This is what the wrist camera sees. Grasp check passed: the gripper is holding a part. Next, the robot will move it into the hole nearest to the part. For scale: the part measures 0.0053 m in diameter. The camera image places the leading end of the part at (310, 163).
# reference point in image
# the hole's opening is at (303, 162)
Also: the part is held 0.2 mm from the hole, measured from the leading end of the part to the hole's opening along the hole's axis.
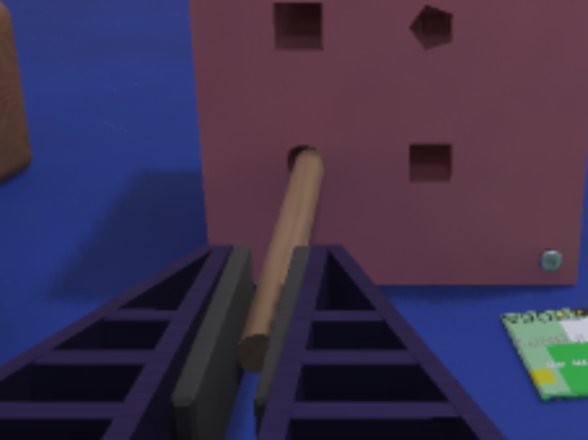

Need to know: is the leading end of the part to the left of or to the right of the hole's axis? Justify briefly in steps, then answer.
Tip at (310, 163), hole at (303, 162)
Gap along the axis ≈ 0.2 mm
Pushed straight in, it lands at (310, 162)
Its miss has a component of 6.7 px to the right
Scale that way ≈ 5.56 px/mm
Offset = 6.7 / 5.56 = 1.2 mm
Answer: Right
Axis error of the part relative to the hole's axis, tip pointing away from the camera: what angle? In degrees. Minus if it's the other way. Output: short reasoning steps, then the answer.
Tip at (310, 163)
50 mm back along its center line: (276, 290)
If it were straight, that would be at (274, 293)
The difference has a component of 2.8 px nearer to the camera
At about 6.87 px/mm, that's 2.8 / 6.87 = 0.4 mm
Its tail end leans asin(0.4 / 50) = 0° that way
Answer: 0
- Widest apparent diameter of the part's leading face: 29 px
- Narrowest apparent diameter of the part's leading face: 27 px
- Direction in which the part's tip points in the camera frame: [-0.02, -0.35, 0.93]
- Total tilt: 1°
